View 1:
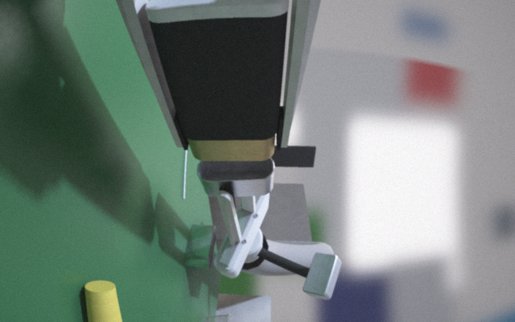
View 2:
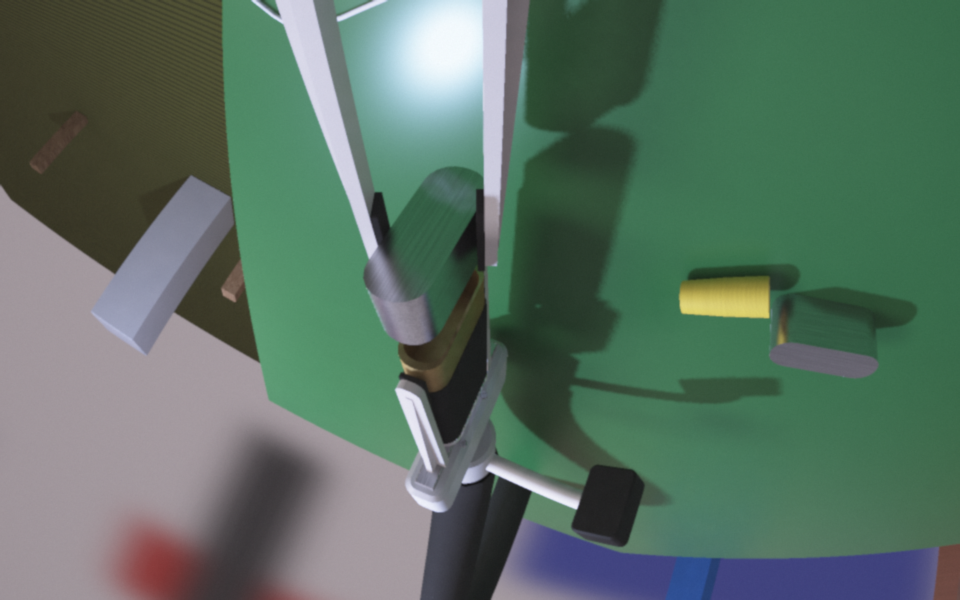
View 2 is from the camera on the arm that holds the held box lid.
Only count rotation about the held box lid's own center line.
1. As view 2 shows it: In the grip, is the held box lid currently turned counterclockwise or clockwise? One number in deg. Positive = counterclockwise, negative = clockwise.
-25
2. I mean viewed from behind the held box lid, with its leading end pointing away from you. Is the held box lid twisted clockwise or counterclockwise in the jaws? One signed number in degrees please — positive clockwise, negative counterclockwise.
25
